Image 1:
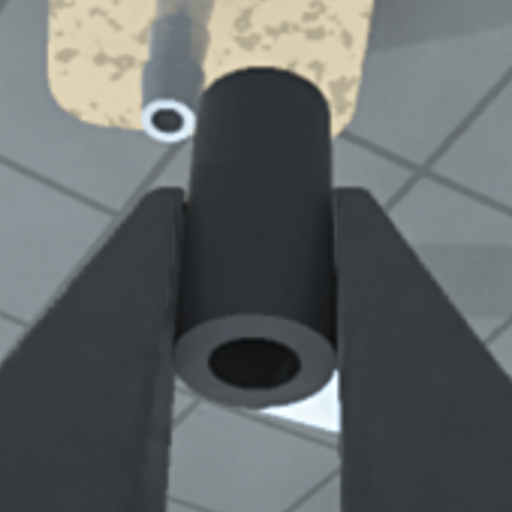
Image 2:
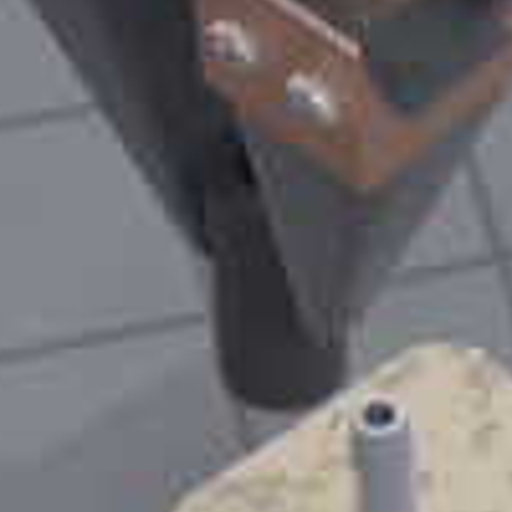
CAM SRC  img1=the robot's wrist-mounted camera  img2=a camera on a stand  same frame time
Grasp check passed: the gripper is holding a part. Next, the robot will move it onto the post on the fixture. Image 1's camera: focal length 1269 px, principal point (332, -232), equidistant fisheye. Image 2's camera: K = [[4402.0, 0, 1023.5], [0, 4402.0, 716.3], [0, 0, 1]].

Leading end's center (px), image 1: (263, 114)
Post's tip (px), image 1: (167, 121)
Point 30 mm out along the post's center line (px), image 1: (133, 380)
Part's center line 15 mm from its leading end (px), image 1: (258, 242)
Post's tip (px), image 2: (378, 414)
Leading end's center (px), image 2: (283, 364)
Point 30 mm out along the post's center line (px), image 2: (360, 203)
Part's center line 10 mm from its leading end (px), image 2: (279, 292)
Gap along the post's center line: 3 mm
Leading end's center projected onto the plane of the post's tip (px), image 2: (285, 382)
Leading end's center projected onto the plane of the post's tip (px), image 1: (264, 95)

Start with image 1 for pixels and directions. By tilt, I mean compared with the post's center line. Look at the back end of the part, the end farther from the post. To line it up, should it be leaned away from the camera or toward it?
Toward it

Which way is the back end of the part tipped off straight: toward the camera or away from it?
The back end is tipped away from the camera.

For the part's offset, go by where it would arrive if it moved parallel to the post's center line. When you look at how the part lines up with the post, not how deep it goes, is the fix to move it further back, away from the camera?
Yes

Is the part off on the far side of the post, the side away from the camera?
No

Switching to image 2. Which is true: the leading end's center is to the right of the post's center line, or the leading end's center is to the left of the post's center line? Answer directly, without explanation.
Left

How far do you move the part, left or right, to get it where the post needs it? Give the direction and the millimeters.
8 mm right
